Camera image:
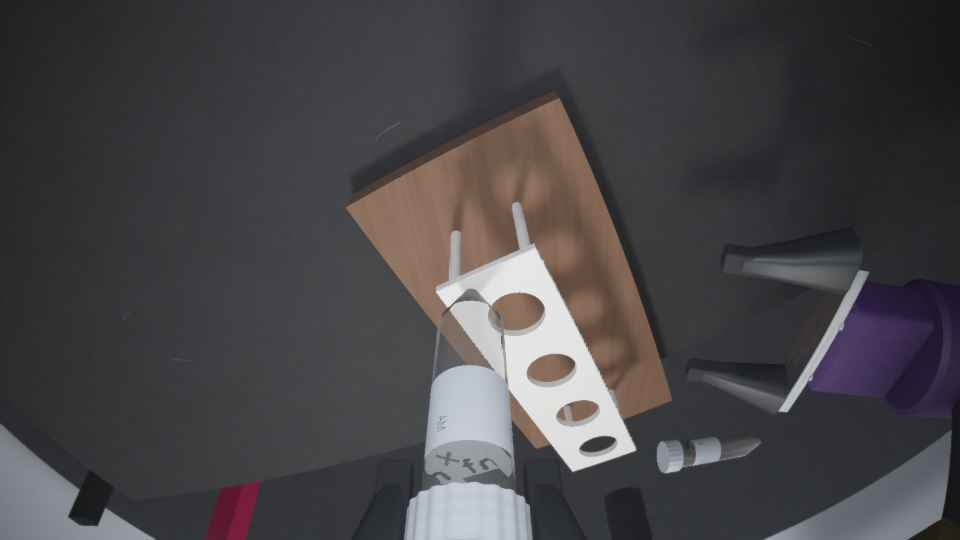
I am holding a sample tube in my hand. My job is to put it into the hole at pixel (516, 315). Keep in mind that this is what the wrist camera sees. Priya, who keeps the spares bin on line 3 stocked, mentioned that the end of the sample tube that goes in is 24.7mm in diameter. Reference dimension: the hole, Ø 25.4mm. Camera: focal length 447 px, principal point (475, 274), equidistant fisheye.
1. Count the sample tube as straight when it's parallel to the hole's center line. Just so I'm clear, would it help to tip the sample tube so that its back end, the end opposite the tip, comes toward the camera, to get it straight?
No

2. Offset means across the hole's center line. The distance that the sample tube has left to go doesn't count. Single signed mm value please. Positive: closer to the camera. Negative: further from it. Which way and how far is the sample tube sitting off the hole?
13.6

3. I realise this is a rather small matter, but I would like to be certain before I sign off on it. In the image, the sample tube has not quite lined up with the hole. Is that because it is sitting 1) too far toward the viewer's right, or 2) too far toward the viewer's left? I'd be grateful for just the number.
2

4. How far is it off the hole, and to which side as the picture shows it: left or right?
18.8 mm to the left

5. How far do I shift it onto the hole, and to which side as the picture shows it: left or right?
18.8 mm to the right
